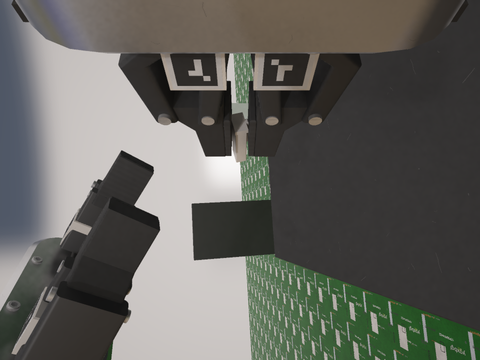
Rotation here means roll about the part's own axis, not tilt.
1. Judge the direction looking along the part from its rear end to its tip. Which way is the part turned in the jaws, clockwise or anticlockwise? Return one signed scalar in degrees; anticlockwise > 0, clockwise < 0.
+14
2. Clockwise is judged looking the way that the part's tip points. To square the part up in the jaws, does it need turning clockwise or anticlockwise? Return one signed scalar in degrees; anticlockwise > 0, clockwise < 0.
-14
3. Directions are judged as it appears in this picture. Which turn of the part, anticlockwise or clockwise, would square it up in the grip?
clockwise
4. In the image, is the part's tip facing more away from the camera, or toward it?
away
